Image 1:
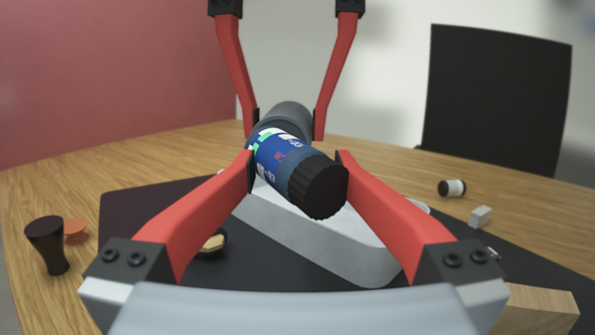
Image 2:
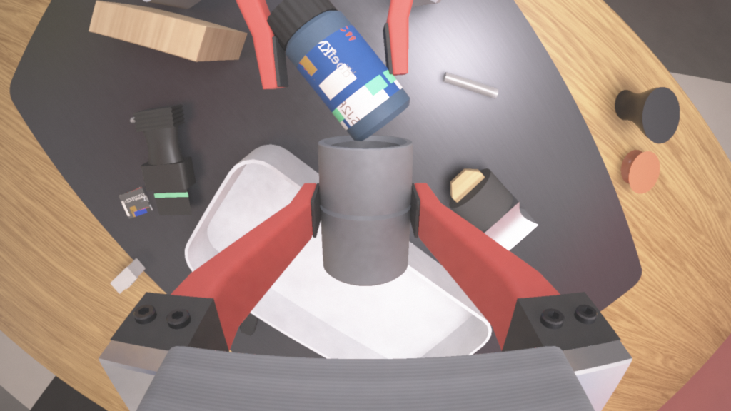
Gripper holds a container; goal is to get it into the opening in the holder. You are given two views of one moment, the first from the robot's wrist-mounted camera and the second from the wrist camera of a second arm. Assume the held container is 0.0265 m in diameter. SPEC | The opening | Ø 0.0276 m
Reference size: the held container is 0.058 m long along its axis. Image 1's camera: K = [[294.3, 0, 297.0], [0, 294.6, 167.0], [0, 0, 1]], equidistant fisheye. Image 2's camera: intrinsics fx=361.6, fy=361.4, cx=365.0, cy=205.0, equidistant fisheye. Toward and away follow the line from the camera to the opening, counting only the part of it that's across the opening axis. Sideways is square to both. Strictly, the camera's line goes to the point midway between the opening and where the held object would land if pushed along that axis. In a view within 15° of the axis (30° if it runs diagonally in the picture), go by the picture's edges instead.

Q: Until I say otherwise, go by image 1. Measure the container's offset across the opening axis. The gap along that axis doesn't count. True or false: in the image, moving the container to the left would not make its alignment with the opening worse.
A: False
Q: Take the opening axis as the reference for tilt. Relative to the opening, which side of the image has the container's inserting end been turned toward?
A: Left
